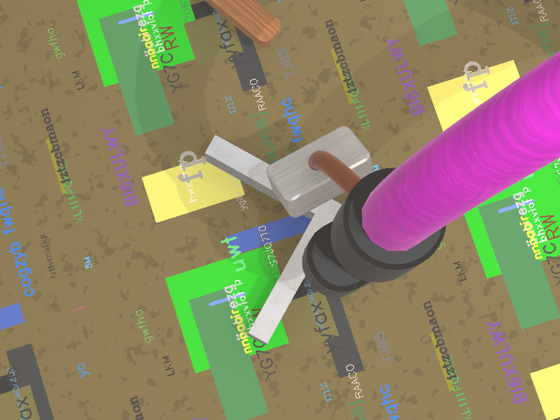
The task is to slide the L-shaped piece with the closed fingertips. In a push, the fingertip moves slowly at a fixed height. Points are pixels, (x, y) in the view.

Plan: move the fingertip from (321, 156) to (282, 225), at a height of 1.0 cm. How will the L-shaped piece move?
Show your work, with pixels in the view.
In the view, it goes mostly down.
The center of mass is at (281, 229).
The push's line passes through the center of mass.
Pushing down, through the center of mass, slides it with almost no turn.
Answer: It slides along with almost no turn.
